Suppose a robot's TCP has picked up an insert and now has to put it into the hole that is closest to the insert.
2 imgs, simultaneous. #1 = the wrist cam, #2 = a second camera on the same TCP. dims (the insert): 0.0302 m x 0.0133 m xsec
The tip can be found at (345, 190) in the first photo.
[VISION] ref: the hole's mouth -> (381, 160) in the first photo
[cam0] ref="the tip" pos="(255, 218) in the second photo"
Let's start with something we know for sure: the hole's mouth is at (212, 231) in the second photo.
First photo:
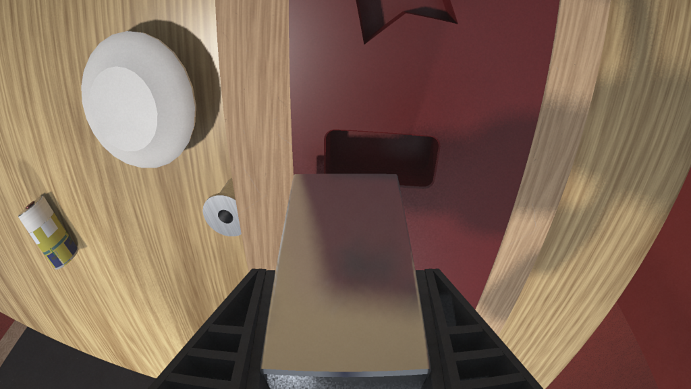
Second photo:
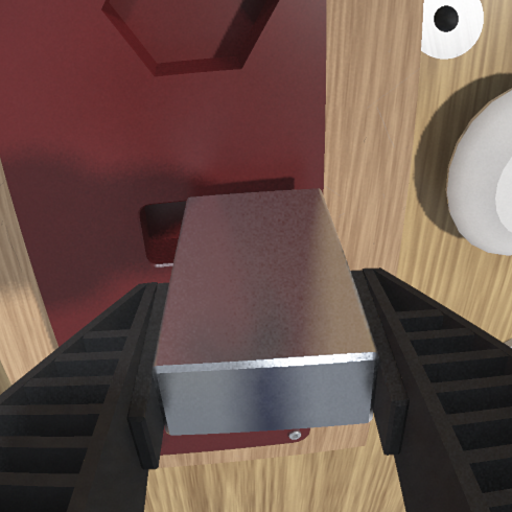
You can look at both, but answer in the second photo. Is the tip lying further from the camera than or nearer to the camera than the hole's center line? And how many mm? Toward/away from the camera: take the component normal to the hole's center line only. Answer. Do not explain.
6 mm nearer
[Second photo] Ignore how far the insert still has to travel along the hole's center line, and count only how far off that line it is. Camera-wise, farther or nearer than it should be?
Nearer
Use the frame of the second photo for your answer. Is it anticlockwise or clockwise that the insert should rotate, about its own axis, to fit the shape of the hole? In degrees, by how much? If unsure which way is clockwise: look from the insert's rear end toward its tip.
1 degree clockwise
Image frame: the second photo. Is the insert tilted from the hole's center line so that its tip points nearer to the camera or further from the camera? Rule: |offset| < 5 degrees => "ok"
further
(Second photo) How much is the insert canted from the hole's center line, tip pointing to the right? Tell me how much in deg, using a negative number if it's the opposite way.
4
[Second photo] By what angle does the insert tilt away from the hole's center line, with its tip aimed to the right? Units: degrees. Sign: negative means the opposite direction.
4
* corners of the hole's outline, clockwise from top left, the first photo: (325, 130), (440, 138), (431, 188), (325, 181)
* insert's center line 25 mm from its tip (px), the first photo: (345, 253)
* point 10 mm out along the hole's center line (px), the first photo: (381, 175)
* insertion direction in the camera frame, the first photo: [0.08, -0.53, 0.85]
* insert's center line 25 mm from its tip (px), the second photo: (259, 272)
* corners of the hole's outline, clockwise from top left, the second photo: (137, 207), (280, 193), (281, 254), (147, 266)
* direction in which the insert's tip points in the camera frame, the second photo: [0.01, -0.54, 0.84]
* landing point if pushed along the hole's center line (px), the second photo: (252, 202)
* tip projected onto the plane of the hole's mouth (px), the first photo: (347, 178)
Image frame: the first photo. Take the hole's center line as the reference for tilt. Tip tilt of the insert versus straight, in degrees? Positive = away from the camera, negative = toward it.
-6°
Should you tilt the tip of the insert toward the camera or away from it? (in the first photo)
away
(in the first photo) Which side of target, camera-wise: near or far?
Far.
